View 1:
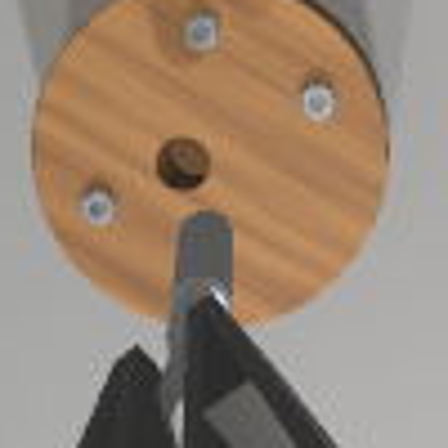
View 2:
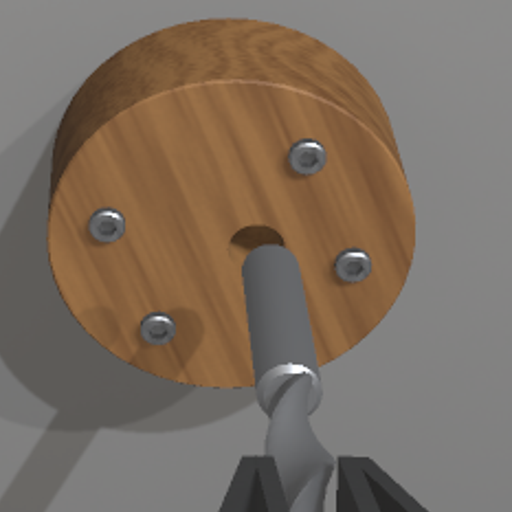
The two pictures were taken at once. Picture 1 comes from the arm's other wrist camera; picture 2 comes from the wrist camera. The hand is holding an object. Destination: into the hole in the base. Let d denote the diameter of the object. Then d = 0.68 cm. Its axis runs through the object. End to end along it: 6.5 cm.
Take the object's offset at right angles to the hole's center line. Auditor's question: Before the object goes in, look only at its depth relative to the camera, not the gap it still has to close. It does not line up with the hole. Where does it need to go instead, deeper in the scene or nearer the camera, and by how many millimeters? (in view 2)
Deeper in the scene, 8 mm
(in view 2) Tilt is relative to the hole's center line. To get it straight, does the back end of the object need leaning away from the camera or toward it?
Away from the camera
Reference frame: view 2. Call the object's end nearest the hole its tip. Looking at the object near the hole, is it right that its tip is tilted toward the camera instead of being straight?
No
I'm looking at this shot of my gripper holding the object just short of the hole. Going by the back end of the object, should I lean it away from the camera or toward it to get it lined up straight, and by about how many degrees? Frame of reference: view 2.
Away from the camera, 8°
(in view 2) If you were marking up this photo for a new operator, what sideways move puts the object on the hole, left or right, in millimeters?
Left, 1 mm
